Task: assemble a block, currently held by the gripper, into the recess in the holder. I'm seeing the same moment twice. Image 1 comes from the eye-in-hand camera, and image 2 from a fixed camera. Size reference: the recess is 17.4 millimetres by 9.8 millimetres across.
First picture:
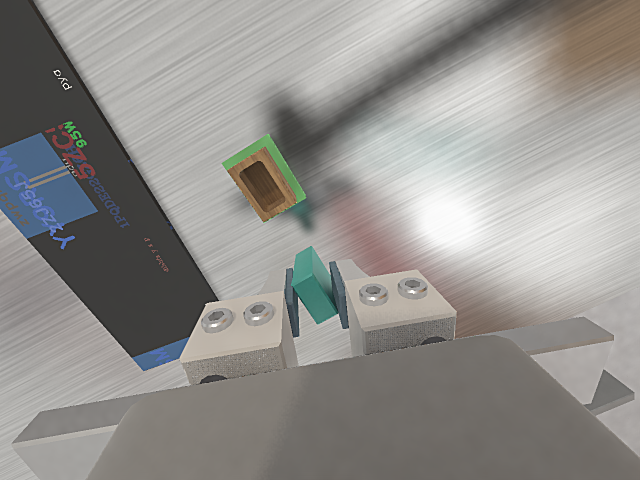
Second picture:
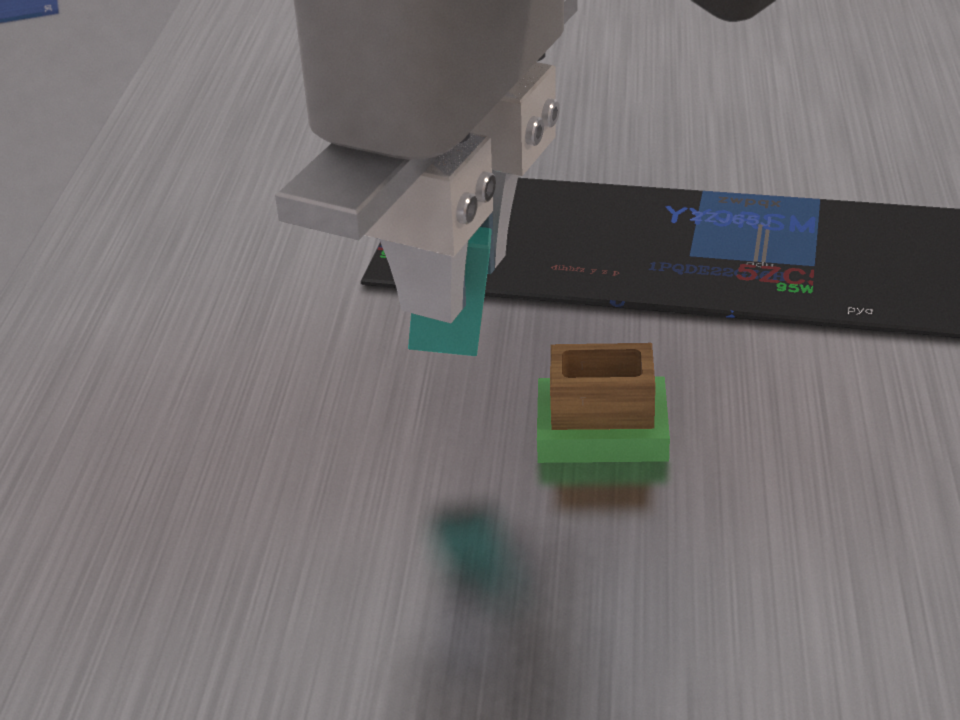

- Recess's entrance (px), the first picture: (262, 187)
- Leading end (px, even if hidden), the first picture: (313, 265)
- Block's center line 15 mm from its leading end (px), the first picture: (314, 280)
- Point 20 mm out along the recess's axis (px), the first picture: (257, 200)
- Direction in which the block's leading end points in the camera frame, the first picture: [-0.04, -0.25, 0.97]
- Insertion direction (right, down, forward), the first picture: [-0.11, -0.38, 0.92]
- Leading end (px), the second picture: (443, 344)
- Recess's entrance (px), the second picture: (601, 363)
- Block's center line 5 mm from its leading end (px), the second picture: (445, 326)
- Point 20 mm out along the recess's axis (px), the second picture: (601, 289)
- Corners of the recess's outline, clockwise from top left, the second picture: (562, 350), (640, 349), (642, 376), (562, 377)
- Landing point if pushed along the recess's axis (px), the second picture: (445, 367)
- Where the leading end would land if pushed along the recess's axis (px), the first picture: (312, 258)
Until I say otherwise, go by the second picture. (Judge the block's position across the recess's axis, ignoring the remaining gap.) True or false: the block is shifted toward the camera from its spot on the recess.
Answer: False
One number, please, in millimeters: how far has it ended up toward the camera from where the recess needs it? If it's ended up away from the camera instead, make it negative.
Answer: -1 mm
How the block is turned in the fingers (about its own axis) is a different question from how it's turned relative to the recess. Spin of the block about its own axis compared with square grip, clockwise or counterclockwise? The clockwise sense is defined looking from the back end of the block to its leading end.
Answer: Counterclockwise
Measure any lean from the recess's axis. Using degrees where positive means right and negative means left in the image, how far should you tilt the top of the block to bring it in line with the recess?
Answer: -9°
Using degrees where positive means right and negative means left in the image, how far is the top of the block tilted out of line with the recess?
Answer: 9°
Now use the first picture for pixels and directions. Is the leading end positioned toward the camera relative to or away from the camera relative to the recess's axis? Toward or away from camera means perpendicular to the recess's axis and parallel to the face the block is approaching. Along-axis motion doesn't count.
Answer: Away
